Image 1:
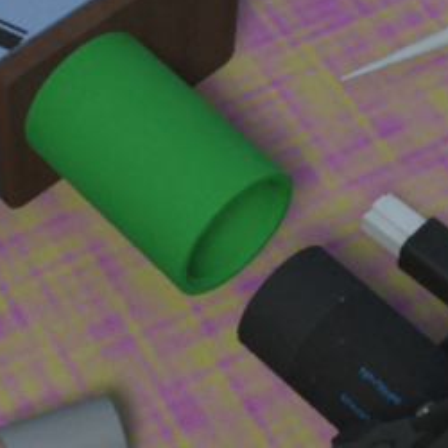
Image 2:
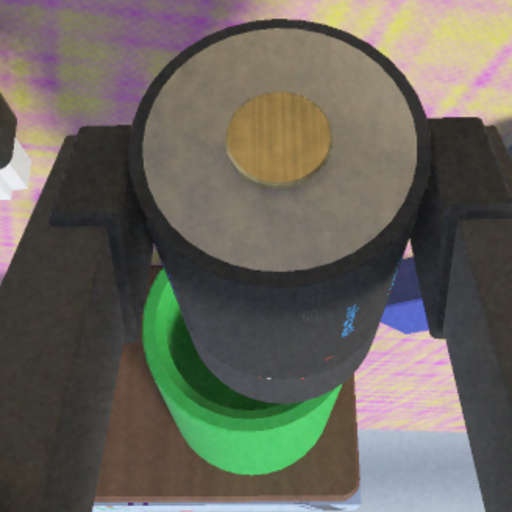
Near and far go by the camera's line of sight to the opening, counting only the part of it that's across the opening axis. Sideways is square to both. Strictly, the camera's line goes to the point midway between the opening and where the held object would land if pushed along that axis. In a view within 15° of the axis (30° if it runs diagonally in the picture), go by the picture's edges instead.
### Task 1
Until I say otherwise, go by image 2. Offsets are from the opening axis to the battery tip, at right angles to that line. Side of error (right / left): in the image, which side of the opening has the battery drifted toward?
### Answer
Right
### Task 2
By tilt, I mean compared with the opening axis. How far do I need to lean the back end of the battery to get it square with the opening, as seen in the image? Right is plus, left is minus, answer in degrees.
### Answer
1.8°
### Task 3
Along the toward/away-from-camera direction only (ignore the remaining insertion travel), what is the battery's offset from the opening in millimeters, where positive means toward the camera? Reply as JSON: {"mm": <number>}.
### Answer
{"mm": 3.6}
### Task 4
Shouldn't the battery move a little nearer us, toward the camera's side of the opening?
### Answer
No
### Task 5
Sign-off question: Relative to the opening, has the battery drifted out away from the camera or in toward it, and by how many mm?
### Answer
In toward the camera, 3.6 mm
